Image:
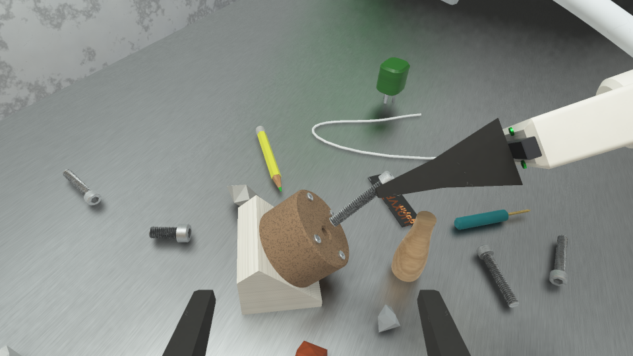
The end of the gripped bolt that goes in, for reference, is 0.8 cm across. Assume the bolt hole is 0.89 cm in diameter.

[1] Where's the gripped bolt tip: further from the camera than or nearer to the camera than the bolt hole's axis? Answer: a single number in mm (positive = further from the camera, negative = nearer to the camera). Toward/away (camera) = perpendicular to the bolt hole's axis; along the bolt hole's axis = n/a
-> 0.0

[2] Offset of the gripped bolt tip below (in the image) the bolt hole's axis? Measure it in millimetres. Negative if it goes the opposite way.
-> -4.1

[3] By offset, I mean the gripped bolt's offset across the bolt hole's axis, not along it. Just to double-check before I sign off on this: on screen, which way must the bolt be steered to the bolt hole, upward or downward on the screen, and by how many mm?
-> Downward, 4.1 mm

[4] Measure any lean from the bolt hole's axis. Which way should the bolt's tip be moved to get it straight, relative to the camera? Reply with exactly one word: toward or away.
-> away

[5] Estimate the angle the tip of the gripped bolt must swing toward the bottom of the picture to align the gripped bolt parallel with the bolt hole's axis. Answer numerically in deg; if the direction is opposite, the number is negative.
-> -5

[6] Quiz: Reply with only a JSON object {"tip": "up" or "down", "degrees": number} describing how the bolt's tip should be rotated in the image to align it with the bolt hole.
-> {"tip": "up", "degrees": 5}
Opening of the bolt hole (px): x=326, y=232
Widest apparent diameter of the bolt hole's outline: 13 px
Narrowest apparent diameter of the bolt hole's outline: 5 px
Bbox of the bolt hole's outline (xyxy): [322, 227, 330, 238]
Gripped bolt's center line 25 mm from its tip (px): x=360, y=201
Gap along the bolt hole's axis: 8.0 mm
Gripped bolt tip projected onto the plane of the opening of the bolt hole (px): x=323, y=227
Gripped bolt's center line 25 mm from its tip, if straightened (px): x=361, y=204
